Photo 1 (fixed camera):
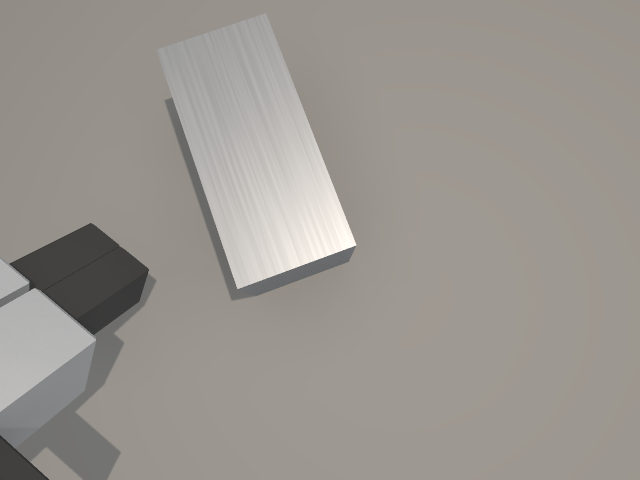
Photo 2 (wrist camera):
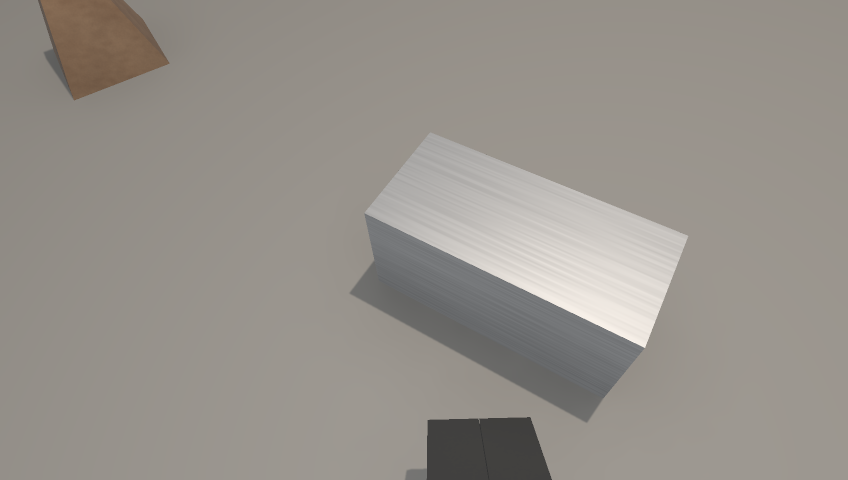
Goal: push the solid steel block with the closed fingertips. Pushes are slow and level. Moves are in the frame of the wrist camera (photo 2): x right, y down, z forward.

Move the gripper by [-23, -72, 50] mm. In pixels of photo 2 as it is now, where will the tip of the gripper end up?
[400, 192]

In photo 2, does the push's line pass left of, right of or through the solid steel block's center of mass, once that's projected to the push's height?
Left of it

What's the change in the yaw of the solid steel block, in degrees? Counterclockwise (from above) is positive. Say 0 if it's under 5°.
-31
